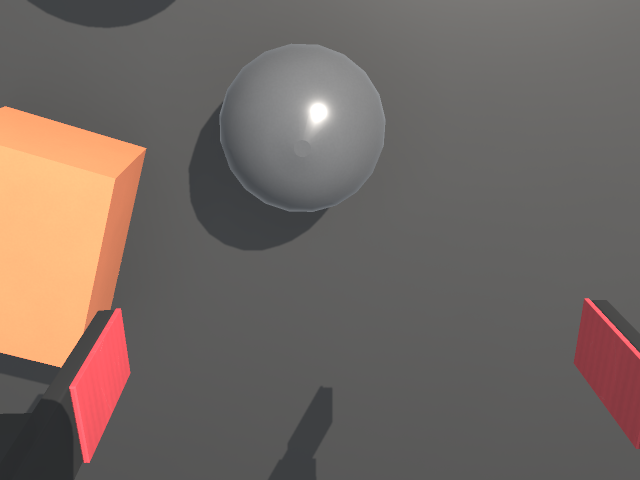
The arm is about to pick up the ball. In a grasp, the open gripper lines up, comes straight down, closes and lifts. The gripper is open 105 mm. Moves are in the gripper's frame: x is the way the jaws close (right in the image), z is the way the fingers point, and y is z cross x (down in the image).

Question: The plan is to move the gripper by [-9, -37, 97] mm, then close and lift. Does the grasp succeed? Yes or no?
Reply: Yes

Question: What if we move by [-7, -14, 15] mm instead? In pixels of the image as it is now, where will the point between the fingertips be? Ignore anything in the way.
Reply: [321, 256]

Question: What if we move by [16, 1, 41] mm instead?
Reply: [398, 265]
